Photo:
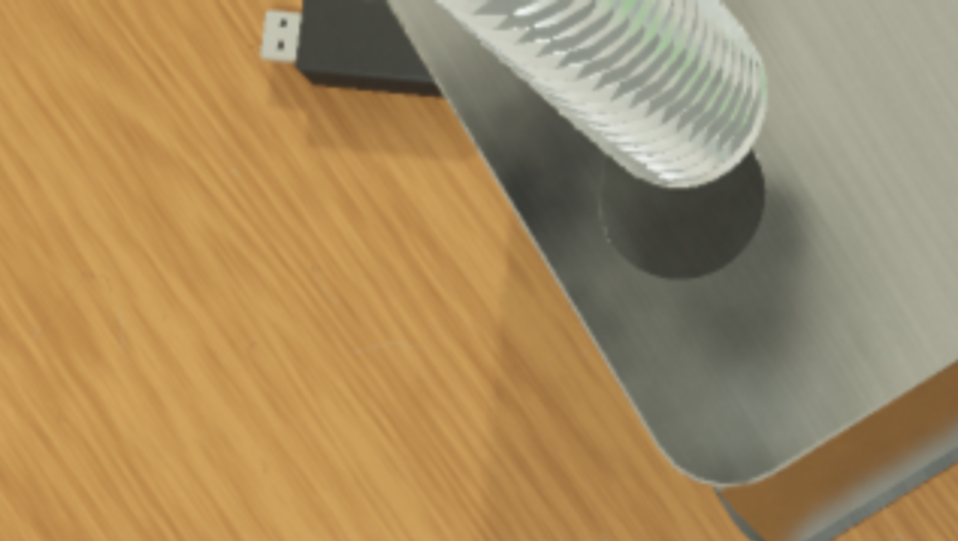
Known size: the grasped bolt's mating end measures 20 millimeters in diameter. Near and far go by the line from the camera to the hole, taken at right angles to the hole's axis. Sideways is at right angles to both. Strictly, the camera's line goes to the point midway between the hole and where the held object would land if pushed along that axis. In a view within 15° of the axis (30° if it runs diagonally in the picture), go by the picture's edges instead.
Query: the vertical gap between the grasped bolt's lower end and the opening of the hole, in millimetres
23.8 mm

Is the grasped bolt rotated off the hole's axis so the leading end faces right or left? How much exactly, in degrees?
Right, 8 deg

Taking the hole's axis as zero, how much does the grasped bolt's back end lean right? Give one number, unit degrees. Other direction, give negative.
-8

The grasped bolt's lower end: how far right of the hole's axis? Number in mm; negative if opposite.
5.3

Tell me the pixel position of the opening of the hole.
[681, 195]

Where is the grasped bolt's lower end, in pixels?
[685, 102]

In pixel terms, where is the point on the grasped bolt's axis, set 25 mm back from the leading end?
[605, 16]
